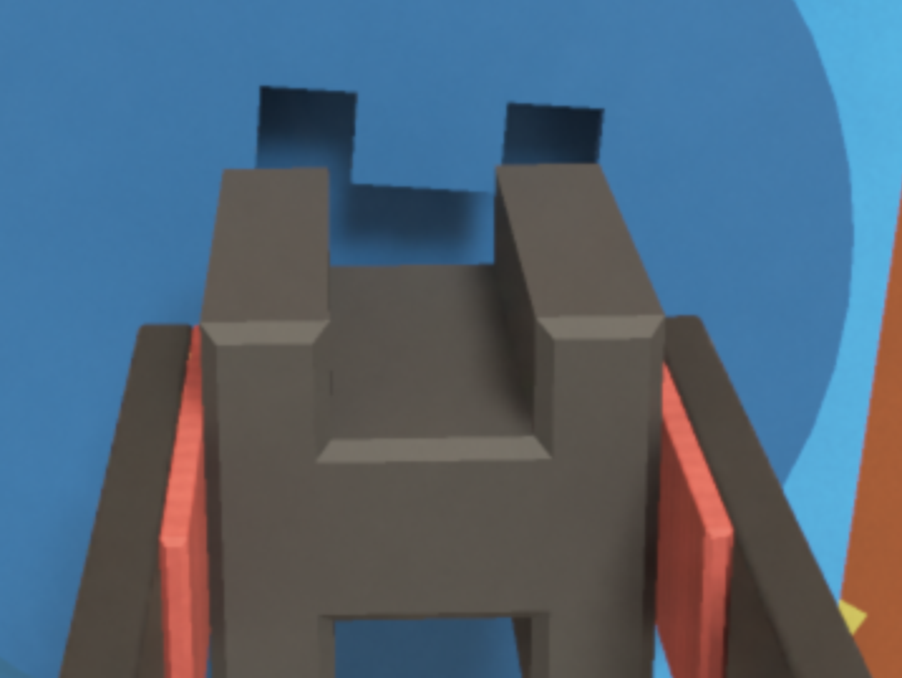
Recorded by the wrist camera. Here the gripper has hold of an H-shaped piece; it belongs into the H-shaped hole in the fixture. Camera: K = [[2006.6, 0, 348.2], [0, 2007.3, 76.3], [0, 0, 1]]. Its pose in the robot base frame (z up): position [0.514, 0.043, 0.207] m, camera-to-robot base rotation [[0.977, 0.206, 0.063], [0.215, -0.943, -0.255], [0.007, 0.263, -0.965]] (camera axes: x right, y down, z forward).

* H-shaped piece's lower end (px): [411, 336]
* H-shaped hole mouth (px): [418, 259]
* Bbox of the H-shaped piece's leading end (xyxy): [238, 173, 583, 492]
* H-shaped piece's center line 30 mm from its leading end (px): [428, 491]
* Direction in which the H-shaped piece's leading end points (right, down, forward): [-0.01, -0.26, 0.96]
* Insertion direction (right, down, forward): [-0.01, -0.26, 0.96]
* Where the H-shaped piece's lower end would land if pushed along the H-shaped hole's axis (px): [405, 270]

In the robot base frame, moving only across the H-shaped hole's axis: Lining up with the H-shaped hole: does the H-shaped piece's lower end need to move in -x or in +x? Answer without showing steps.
+x

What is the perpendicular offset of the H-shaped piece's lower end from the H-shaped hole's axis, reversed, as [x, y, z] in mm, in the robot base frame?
[1.0, 1.4, 0.0]

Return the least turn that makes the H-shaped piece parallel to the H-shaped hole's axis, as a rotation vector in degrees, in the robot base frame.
[0, 0, 0]

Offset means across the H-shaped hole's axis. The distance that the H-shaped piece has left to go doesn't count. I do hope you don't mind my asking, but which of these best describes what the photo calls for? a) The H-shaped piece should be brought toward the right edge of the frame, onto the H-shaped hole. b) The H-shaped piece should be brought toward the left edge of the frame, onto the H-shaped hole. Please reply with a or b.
a

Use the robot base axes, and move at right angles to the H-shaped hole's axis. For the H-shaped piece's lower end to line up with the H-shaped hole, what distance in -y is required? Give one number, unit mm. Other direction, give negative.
-1.4

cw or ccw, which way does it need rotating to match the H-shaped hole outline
cw

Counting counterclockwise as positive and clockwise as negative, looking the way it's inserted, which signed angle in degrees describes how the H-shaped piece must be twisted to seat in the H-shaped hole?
-5°

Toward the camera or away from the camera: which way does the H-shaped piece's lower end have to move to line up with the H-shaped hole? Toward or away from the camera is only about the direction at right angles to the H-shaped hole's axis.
Toward

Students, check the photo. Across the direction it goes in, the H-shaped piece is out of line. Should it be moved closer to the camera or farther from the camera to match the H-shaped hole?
Closer
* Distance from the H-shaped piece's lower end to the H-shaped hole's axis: 1.7 mm
